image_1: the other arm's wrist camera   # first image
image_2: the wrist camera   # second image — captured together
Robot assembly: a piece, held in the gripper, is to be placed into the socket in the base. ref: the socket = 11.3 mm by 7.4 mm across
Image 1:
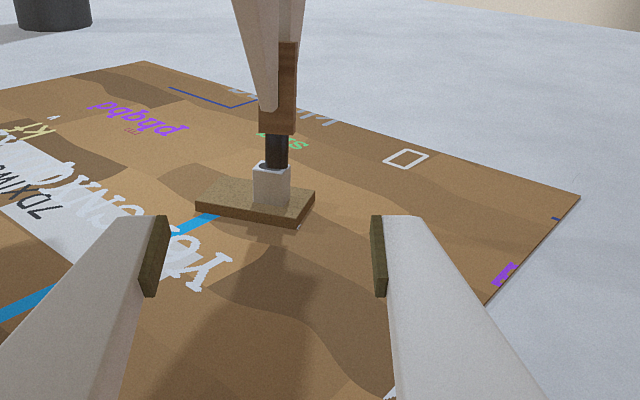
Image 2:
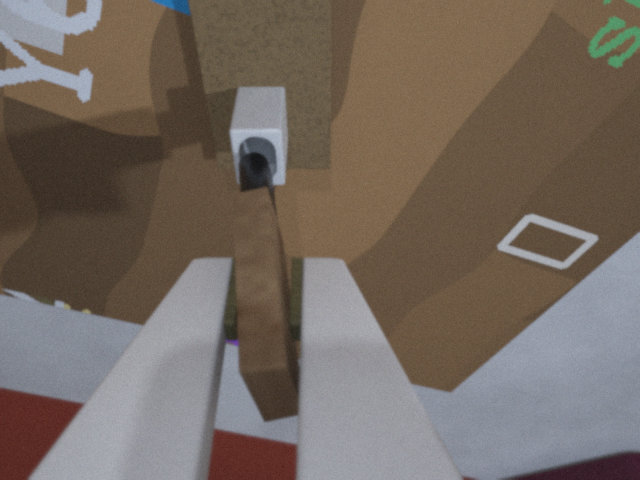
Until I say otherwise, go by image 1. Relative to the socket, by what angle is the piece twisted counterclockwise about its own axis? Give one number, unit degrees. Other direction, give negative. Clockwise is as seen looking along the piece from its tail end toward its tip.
+9
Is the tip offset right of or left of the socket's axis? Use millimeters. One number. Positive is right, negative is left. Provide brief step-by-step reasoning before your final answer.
Tip at (276, 166), socket at (271, 166)
Gap along the axis ≈ 0.5 mm
Pushed straight in, it lands at (276, 168)
Its miss has a component of 5.0 px right
Scale that way ≈ 2.37 px/mm
Offset = 5.0 / 2.37 = 2.1 mm
Answer: +2.1
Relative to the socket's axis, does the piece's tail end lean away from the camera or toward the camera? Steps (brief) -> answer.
Tip at (276, 166)
50 mm back along its center line: (278, 44)
If it were straight, that would be at (275, 47)
The difference has a component of 3.9 px away from the camera
At about 0.6 px/mm, that's 3.9 / 0.6 = 6.5 mm
Its tail end leans asin(6.5 / 50) = 7° that way, so its tip points toward the camera
Answer: Away
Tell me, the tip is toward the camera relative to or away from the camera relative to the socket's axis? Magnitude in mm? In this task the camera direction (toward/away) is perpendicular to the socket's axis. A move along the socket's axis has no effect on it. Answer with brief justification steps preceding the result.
Image 1: tip at (276, 166), socket at (271, 166)
Image 2: tip at (255, 171), socket at (258, 159)
Let g be the gap along the axis, d the offset away from image 1's camera, and s the offset to the right in image 1
s ≈ 2.1 mm
In image 1 it looks -0.2 mm out along the axis: 0.91 g + 0.42 d = -0.2
In image 2 it looks -0.2 mm across the axis (right is positive): 0.85 d + 0.53 s = -0.2
Solving: g = 0.5 mm, d = -1.5 mm
Answer: Toward, 1.5 mm
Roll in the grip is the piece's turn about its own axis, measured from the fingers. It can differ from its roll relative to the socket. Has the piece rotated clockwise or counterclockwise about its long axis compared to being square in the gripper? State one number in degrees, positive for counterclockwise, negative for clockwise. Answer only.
+9
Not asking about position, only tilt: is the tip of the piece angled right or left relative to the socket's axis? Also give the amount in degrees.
Left, 1°
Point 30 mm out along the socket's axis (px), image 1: (270, 98)
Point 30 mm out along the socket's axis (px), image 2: (244, 272)
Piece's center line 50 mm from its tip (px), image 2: (273, 387)
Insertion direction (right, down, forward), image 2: [0.00, -0.72, 0.69]
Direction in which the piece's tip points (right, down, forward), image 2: [-0.13, -0.70, 0.70]
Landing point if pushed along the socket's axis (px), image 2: (256, 169)
